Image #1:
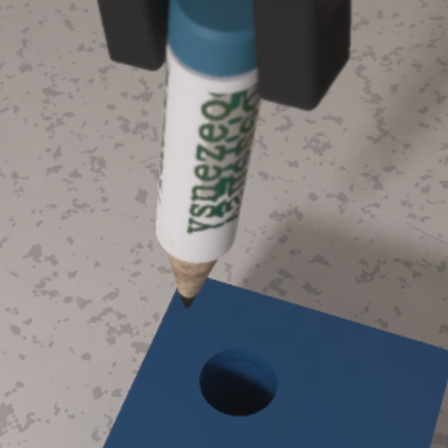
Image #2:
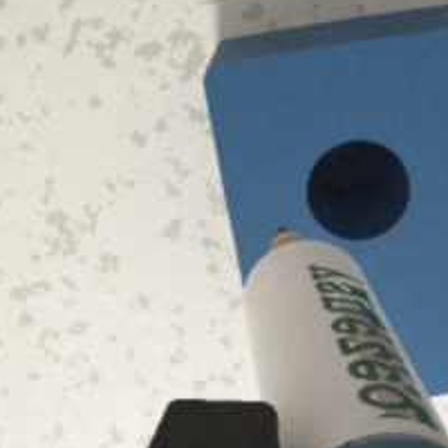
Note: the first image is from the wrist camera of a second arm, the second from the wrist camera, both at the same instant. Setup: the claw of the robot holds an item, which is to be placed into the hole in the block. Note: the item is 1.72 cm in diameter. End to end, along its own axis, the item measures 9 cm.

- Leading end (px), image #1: (186, 305)
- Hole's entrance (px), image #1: (238, 381)
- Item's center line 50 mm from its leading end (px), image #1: (203, 167)
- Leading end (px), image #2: (282, 232)
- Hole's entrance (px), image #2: (358, 191)
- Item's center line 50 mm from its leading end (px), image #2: (327, 363)
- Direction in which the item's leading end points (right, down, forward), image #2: [-0.19, -0.37, 0.91]
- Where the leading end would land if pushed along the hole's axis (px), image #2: (278, 193)
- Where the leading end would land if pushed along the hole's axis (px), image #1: (186, 357)
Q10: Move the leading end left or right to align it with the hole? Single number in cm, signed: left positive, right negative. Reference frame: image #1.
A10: -1.40
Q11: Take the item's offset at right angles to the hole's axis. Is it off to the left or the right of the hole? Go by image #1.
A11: left
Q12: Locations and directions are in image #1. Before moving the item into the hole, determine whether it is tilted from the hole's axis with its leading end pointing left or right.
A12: Left
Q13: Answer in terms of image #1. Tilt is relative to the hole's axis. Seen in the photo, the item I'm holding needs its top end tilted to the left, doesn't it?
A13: Yes
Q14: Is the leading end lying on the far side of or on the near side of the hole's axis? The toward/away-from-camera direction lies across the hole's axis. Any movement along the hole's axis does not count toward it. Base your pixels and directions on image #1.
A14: Far side
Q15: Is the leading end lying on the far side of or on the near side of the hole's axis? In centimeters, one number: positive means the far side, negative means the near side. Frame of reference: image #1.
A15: 0.67
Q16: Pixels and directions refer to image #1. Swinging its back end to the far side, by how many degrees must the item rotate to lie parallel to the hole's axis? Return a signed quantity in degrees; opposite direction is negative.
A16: 2
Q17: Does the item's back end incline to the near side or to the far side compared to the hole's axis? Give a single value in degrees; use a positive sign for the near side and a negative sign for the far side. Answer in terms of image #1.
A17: 2
